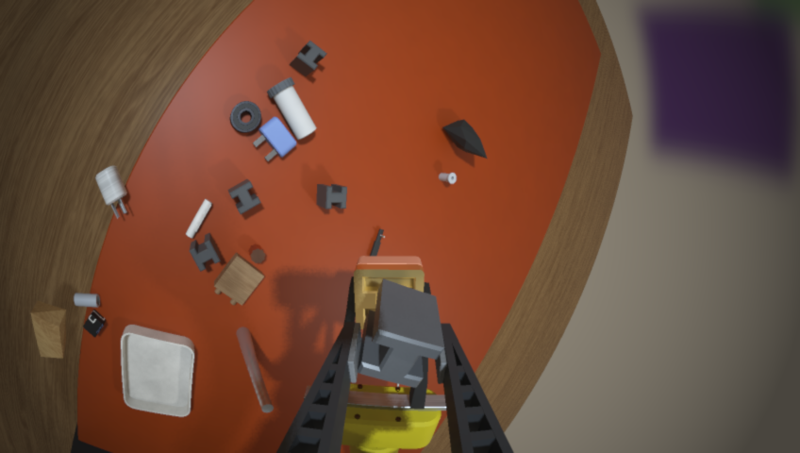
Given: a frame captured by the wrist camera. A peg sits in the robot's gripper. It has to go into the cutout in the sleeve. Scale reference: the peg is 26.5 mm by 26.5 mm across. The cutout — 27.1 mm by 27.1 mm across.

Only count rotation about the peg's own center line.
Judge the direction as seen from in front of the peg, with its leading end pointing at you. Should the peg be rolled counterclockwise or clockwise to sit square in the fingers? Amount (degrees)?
21.1 degrees clockwise
